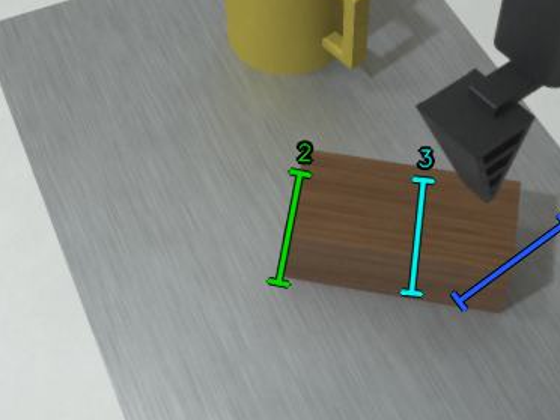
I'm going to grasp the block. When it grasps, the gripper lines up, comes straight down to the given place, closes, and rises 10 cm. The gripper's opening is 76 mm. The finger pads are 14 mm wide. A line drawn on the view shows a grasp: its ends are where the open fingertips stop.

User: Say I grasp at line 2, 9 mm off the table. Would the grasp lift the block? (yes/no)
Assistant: yes
